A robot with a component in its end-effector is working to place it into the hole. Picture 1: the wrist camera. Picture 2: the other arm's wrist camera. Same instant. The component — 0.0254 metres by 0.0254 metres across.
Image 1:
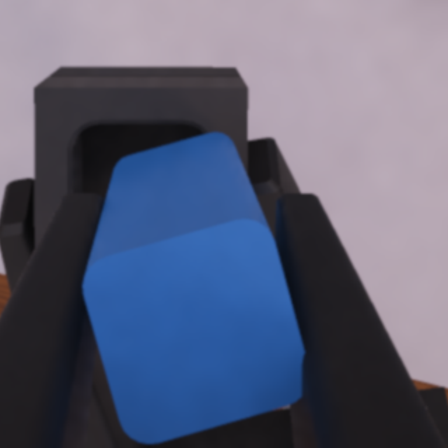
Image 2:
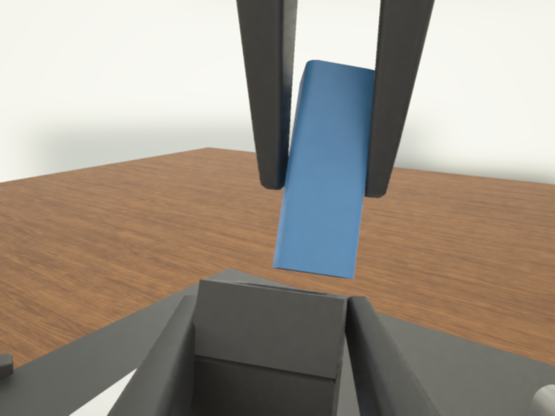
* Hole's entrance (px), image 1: x=141, y=193
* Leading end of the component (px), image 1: x=185, y=204
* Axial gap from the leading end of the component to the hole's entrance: 7 mm
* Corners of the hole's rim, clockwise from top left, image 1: x=71, y=124, x=210, y=124, x=210, y=261, x=72, y=261
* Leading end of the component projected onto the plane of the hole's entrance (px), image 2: x=308, y=292
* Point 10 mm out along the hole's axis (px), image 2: x=286, y=259
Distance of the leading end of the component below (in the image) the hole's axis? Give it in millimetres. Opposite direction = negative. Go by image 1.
1
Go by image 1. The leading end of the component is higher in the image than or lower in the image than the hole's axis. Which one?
Lower
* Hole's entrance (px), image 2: x=282, y=288
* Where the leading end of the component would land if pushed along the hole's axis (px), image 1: x=185, y=196
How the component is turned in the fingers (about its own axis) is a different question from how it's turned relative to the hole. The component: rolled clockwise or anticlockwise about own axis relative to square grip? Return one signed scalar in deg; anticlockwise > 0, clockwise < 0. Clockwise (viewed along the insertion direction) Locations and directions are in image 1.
15
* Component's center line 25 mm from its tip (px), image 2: x=320, y=201
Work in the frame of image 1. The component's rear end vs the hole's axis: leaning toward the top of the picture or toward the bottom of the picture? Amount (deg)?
0°
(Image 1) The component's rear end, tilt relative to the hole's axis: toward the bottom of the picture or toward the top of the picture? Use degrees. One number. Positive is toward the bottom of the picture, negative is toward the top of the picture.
0
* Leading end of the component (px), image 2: x=311, y=273
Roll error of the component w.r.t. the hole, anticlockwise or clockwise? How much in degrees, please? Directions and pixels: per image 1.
15° anticlockwise
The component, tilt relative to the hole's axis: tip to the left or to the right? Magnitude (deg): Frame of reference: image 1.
1° left
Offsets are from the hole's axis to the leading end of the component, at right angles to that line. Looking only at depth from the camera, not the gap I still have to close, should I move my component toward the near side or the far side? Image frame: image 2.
Toward the far side.
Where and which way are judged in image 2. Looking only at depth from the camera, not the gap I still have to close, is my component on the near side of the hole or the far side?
It's on the near side.
